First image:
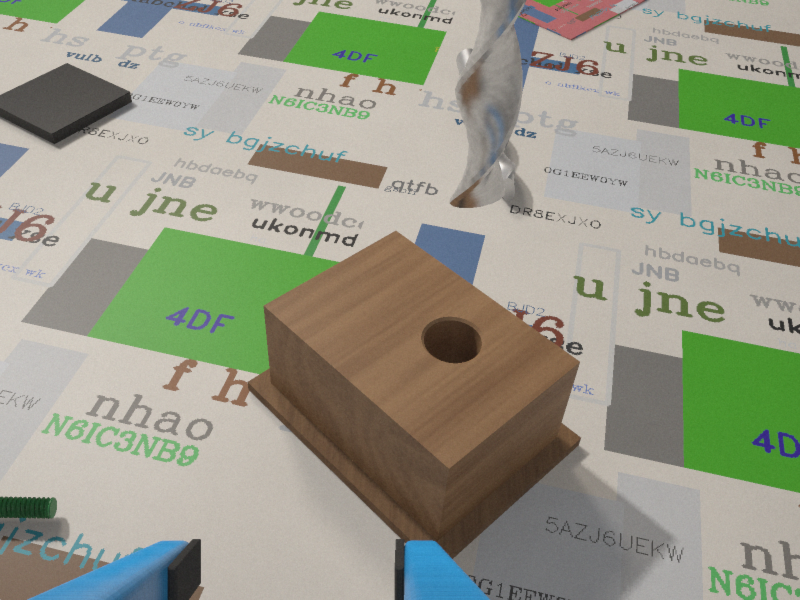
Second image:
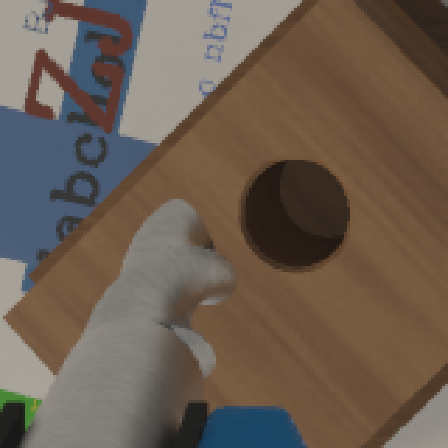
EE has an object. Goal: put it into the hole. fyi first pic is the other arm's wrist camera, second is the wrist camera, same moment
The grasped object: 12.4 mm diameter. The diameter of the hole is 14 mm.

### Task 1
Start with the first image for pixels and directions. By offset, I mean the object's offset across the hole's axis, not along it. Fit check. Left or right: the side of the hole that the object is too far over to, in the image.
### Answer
Right

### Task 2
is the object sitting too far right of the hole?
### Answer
yes

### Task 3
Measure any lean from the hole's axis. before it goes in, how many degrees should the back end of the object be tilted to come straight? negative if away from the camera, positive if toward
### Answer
-9°

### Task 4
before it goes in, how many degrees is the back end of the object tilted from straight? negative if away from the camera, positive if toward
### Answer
+9°

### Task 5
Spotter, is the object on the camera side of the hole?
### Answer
No
